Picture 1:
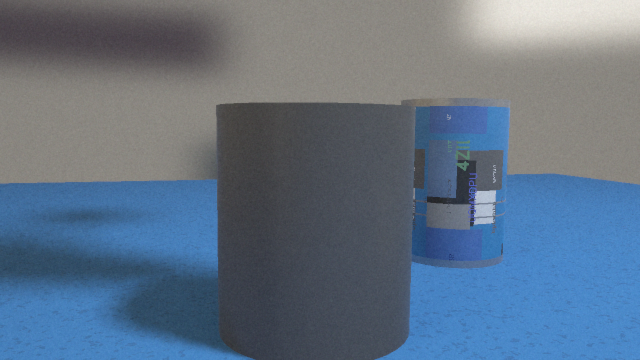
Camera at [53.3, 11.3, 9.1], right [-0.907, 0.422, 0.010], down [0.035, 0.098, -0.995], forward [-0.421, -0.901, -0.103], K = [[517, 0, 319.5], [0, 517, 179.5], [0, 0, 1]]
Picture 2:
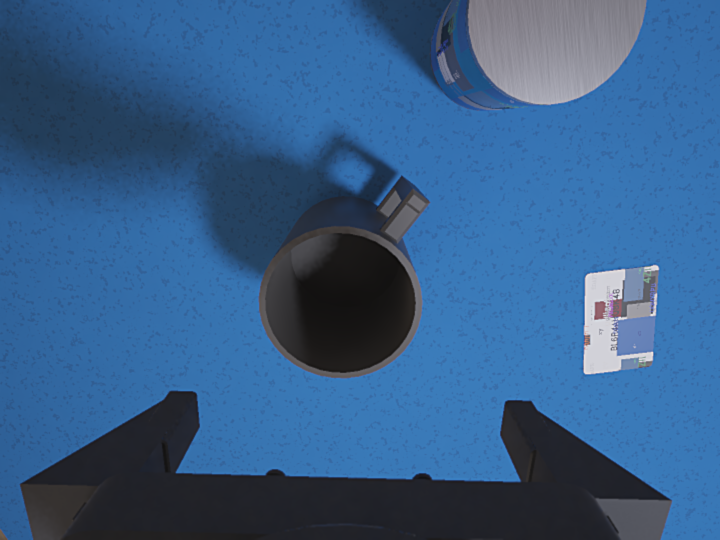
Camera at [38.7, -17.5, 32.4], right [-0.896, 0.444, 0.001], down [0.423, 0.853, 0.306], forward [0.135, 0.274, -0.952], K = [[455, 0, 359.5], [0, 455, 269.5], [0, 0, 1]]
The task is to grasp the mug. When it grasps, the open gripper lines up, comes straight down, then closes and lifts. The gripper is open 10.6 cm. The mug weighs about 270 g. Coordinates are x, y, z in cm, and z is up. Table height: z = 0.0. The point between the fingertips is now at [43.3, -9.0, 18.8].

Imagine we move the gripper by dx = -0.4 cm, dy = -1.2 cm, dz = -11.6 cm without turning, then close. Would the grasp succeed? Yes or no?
Yes

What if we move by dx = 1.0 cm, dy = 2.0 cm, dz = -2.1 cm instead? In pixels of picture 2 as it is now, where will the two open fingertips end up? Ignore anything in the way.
[221, 426] and [481, 433]
